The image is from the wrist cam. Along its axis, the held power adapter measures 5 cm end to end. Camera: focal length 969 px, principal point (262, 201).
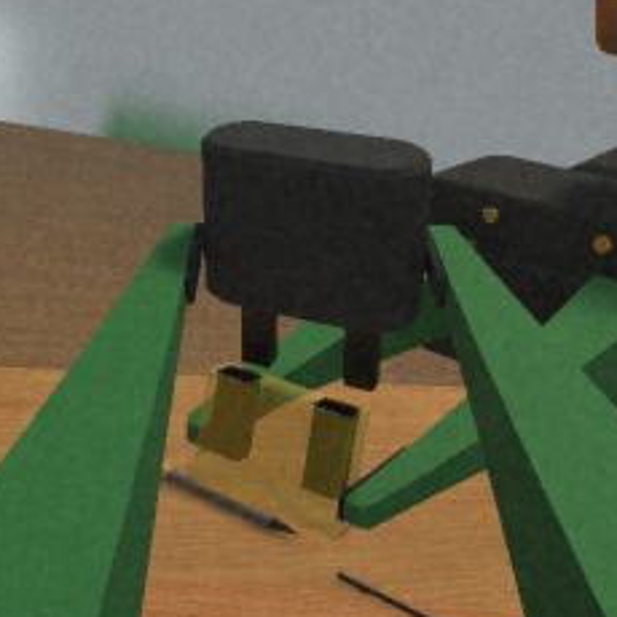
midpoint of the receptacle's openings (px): (287, 389)
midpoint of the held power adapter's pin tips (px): (309, 373)
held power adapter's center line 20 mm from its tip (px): (310, 286)
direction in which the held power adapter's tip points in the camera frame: [0.00, 0.92, 0.39]
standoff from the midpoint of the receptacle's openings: 1.4 mm
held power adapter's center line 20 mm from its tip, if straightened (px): (324, 278)
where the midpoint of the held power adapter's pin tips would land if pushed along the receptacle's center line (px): (308, 380)
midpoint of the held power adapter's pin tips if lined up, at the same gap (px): (288, 382)
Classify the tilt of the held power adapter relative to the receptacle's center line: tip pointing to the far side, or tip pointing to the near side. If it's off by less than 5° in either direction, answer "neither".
far side
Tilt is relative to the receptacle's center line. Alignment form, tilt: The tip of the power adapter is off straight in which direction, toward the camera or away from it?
The tip is off straight by 14° away from the camera.
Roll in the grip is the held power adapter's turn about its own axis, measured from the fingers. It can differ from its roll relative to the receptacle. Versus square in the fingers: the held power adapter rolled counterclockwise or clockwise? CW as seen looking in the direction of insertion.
clockwise
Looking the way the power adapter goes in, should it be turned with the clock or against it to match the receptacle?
With it
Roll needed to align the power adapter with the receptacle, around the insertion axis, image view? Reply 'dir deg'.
cw 8
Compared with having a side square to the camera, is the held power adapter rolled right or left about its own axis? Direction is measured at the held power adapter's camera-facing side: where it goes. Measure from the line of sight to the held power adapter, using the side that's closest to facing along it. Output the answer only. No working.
left
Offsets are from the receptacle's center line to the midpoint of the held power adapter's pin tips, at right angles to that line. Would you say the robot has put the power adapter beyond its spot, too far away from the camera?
Yes
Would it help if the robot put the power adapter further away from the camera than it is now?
No
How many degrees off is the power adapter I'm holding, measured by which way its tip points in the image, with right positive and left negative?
7°
